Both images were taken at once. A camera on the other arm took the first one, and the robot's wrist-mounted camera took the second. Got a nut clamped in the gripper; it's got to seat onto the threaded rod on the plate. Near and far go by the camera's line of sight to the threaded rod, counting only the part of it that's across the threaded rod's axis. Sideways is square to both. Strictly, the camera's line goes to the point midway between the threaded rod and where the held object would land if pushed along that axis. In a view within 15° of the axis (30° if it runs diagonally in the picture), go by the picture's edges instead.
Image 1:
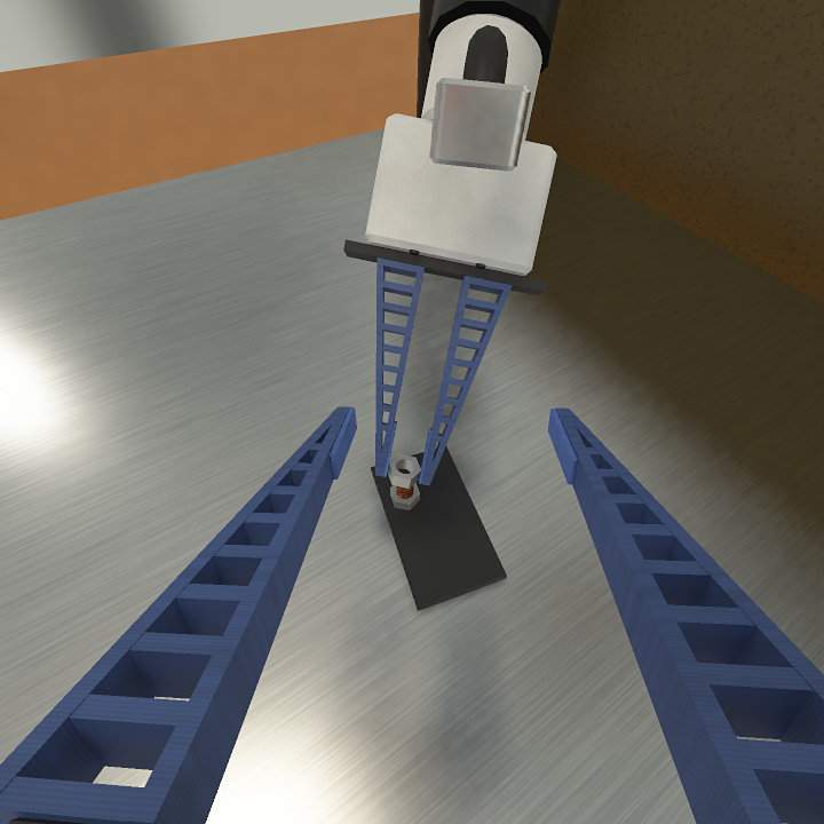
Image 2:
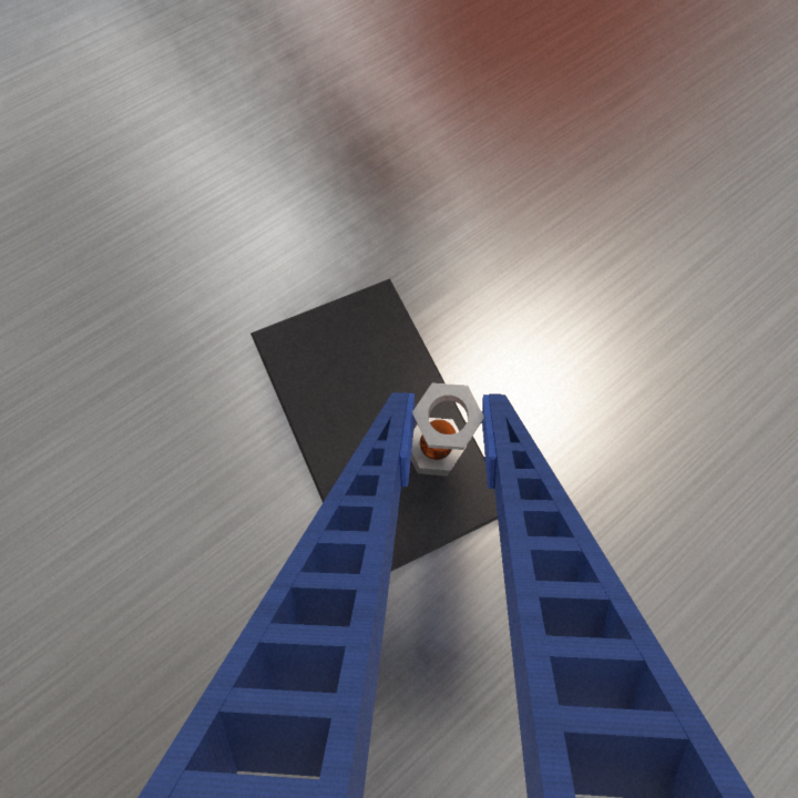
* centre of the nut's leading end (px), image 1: (403, 475)
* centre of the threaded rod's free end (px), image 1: (405, 483)
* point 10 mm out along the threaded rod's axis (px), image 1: (405, 474)
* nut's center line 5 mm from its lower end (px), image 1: (404, 470)
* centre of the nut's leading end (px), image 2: (448, 419)
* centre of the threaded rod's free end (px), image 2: (439, 434)
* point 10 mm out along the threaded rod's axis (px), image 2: (443, 424)
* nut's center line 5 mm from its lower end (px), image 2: (448, 416)
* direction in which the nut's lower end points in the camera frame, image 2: [0.08, 0.18, 0.98]
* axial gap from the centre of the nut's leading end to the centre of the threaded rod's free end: 1.11 cm
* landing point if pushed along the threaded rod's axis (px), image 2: (443, 430)
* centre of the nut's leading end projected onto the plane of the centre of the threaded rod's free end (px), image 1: (403, 485)

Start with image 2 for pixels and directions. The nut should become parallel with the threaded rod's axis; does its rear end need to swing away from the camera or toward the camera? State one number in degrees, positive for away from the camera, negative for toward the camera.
+11

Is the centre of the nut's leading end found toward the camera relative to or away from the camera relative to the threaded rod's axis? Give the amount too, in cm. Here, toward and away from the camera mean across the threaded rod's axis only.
away, 0.16 cm
